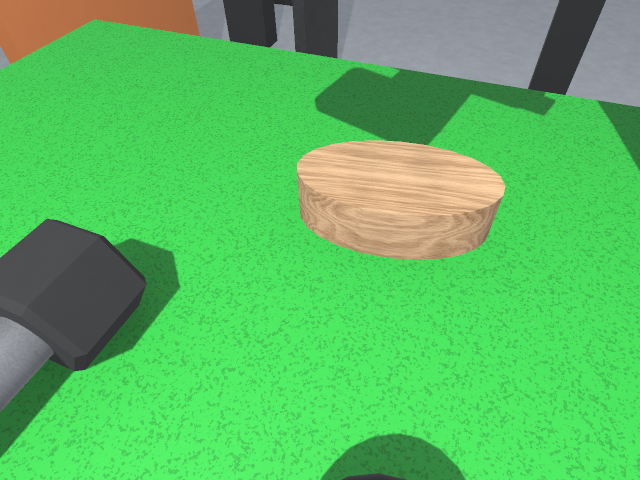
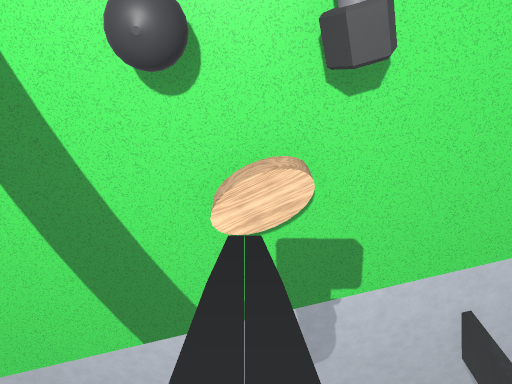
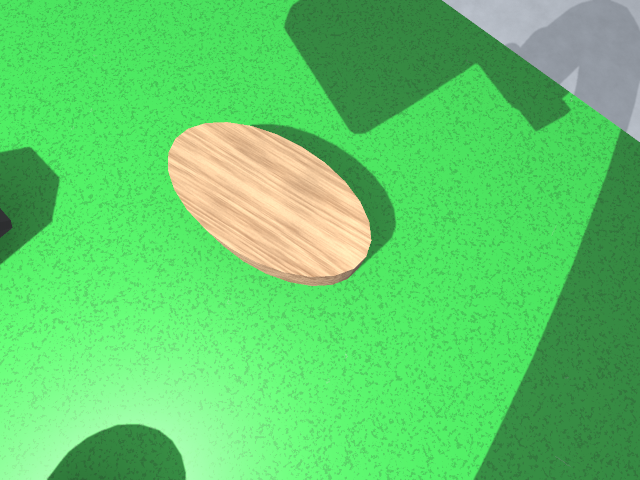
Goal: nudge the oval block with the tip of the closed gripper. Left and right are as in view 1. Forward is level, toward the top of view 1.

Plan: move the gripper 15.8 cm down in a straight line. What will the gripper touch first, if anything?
Nothing
